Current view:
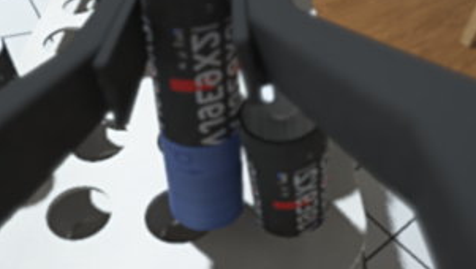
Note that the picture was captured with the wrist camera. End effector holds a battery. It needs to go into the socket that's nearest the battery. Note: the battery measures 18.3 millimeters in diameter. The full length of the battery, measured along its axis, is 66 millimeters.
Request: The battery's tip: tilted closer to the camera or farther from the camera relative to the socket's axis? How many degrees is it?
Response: 7.2° closer
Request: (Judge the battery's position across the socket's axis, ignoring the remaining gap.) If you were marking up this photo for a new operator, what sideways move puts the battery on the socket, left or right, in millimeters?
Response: Left, 7.2 mm
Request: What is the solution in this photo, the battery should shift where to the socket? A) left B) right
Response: A
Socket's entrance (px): (180, 213)
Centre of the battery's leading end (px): (207, 204)
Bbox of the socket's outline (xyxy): [143, 185, 217, 244]
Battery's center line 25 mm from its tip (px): (200, 130)
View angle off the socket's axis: 35.1°
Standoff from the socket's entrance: 3.4 mm
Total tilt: 10.2°
